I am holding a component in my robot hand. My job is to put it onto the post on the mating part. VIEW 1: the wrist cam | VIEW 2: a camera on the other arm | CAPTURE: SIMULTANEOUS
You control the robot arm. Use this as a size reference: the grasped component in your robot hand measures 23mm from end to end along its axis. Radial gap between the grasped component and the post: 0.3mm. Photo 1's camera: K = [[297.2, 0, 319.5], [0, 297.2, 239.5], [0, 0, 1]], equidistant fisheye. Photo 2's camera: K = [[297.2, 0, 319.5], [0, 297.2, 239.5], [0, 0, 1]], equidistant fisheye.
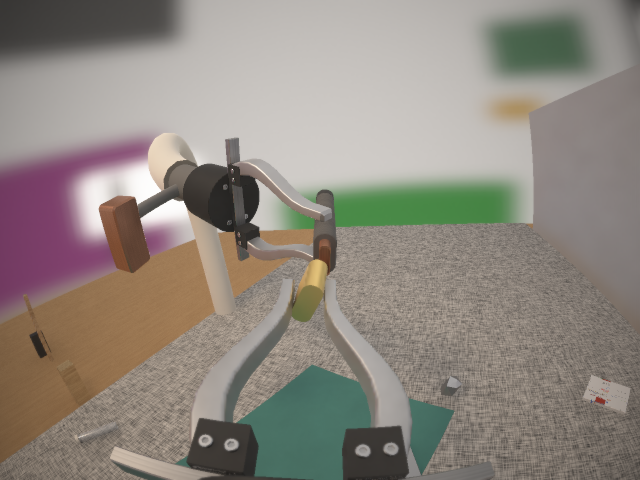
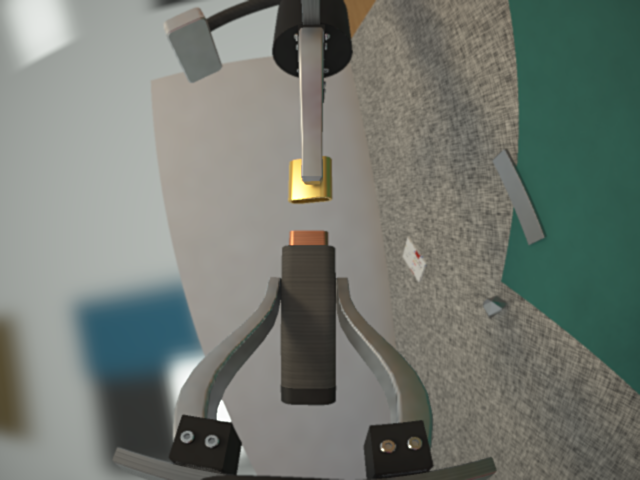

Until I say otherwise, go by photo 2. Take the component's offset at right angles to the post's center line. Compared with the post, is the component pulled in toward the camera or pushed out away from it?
Pulled in
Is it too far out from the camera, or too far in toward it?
Too far in toward the camera, 6 mm.
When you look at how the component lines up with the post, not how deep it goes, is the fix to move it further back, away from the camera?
Yes
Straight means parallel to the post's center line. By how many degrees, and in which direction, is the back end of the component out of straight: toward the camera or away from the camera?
6°, toward the camera
